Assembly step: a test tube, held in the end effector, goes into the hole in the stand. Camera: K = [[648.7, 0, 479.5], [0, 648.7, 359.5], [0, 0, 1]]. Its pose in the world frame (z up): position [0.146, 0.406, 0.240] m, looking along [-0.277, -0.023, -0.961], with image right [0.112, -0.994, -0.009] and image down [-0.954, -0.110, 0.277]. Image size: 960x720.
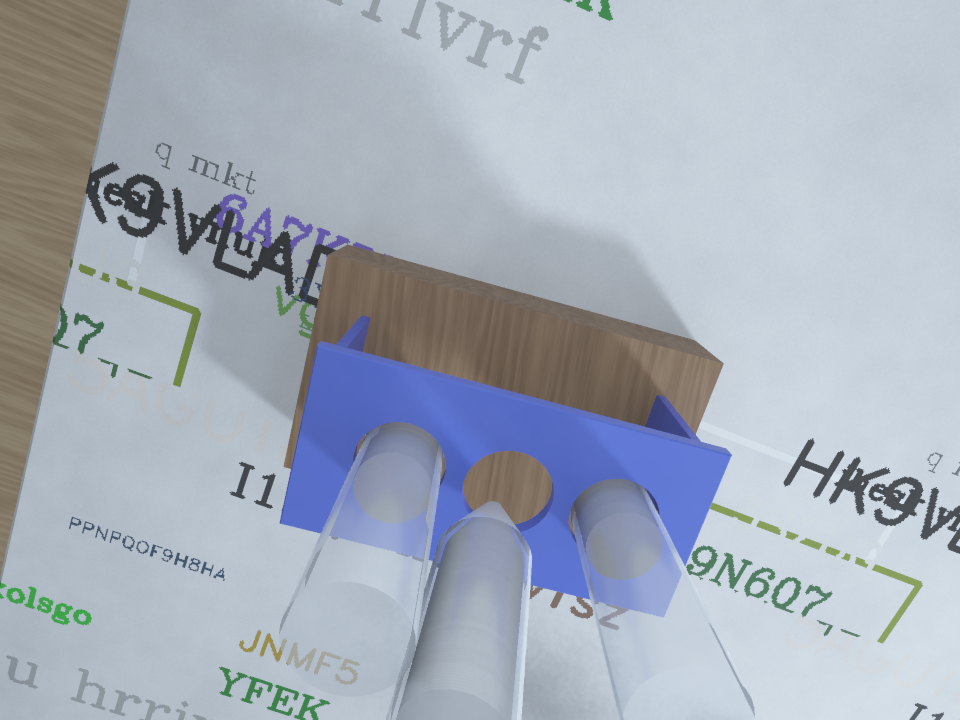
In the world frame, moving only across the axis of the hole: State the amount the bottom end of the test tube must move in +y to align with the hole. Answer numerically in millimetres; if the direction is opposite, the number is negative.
-4

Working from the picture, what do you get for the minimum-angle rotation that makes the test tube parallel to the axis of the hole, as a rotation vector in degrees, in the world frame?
[6, 4, 0]

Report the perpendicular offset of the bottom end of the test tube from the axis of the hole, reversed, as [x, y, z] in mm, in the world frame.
[3.8, -3.7, 0.0]

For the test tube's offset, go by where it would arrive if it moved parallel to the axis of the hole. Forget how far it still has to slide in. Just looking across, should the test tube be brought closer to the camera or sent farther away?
closer

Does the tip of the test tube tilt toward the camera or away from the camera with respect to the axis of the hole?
toward

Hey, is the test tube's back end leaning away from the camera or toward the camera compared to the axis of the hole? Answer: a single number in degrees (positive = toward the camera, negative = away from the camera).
-3

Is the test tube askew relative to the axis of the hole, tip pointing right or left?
right

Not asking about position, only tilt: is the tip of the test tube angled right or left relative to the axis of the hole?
right

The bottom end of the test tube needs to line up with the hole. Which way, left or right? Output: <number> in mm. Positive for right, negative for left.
4

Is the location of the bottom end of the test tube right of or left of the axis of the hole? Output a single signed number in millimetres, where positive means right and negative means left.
-4

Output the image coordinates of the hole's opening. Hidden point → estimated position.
(507, 493)

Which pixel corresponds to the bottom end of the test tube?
(492, 510)

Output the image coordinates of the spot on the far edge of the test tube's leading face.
(493, 519)

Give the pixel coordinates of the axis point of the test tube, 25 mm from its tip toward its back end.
(481, 571)

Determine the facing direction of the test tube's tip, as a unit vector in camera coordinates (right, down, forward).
[0.12, -0.33, 0.94]

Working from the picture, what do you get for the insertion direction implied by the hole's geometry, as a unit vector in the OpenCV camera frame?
[0.01, -0.28, 0.96]

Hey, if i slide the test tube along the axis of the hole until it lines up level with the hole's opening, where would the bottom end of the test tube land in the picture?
(492, 504)
